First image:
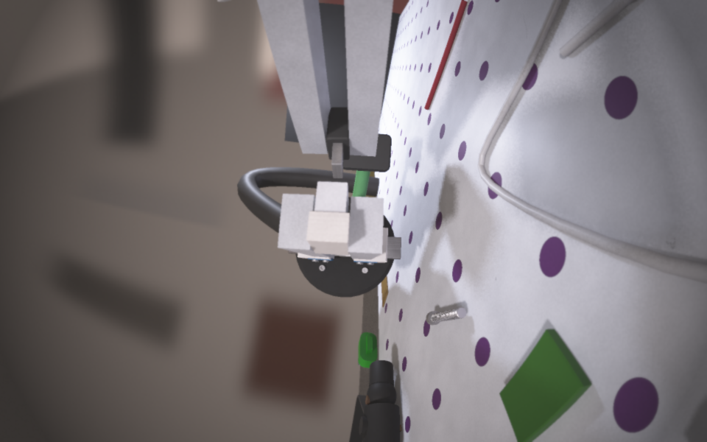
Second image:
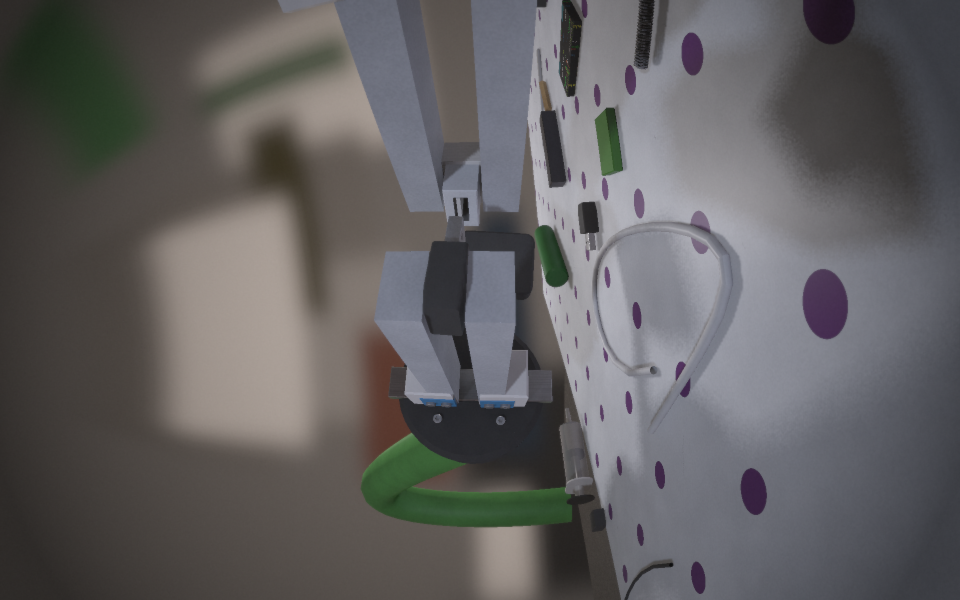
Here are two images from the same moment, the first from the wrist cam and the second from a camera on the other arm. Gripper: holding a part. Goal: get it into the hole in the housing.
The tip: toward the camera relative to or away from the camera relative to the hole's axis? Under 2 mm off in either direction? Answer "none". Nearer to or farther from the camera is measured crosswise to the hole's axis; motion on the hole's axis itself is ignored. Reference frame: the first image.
away
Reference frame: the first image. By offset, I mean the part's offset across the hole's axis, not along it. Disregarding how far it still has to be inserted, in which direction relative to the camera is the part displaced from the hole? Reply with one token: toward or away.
away
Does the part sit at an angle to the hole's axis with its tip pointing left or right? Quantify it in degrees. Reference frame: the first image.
right, 2°
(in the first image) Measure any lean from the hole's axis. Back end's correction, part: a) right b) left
a
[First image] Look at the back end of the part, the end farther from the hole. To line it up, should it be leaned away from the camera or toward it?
Toward it
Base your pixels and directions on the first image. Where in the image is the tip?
[337, 171]
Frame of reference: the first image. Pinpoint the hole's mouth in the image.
[334, 191]
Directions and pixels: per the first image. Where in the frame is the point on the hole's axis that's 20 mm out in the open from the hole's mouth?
[338, 151]
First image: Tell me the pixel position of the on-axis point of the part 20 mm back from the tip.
[339, 137]
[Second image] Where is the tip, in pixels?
[457, 228]
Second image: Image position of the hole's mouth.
[461, 209]
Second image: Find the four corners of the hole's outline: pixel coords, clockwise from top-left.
[452, 197], [467, 197], [469, 221], [455, 221]
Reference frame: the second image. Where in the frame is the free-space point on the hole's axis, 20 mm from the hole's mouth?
[457, 257]
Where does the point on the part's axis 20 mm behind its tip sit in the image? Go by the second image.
[449, 281]
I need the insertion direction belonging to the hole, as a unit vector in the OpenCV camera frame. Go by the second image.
[0.04, -0.89, 0.46]
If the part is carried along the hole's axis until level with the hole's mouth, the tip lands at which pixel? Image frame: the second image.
[460, 199]
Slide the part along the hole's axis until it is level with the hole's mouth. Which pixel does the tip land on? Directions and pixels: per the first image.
[335, 196]
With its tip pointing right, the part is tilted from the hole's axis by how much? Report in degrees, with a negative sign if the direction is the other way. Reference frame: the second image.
+3
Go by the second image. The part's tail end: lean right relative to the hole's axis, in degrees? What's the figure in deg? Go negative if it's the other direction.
-3
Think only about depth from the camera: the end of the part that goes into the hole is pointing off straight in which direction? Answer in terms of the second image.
Away from the camera
